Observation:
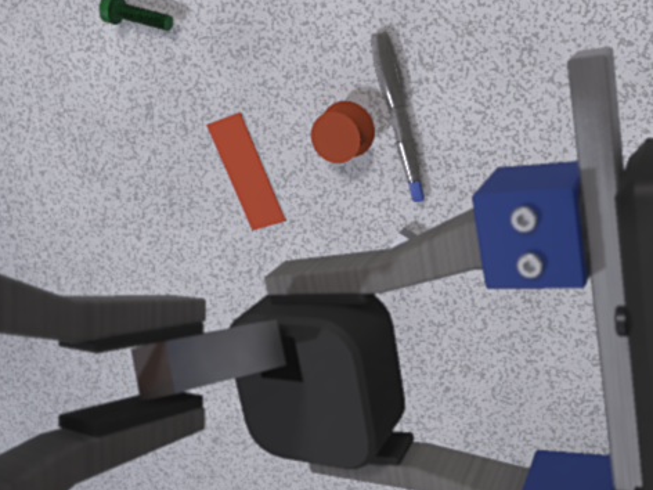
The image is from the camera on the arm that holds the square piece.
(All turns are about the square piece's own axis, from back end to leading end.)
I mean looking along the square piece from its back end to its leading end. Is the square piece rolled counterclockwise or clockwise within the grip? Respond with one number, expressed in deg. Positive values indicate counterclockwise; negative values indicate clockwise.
16
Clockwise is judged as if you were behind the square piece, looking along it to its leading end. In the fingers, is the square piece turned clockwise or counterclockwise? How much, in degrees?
counterclockwise, 16°
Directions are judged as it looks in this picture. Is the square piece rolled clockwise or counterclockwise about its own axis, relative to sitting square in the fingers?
counterclockwise
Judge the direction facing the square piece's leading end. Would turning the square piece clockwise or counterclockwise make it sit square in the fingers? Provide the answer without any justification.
counterclockwise
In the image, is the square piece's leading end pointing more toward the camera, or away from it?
away
